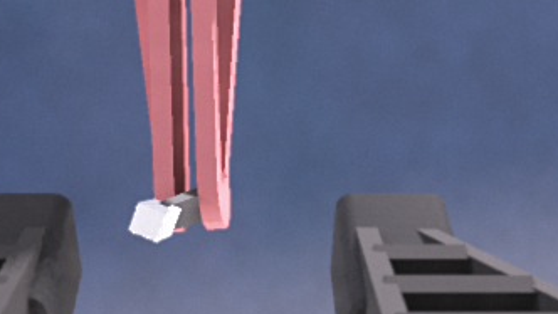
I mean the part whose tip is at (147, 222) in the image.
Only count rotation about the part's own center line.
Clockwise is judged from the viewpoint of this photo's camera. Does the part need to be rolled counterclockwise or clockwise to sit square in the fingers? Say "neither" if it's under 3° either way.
counterclockwise

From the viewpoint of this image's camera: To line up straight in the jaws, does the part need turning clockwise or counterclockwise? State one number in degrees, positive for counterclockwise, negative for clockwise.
26
